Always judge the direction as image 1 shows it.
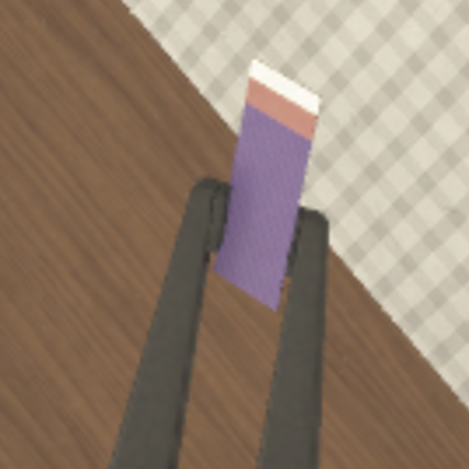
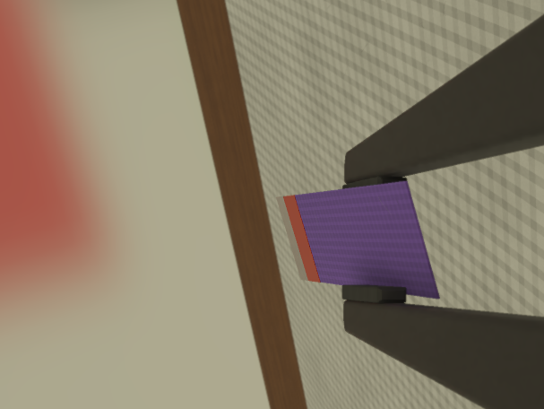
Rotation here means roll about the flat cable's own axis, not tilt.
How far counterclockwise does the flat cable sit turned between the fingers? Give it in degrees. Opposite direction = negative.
-19

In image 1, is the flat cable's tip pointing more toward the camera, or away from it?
toward
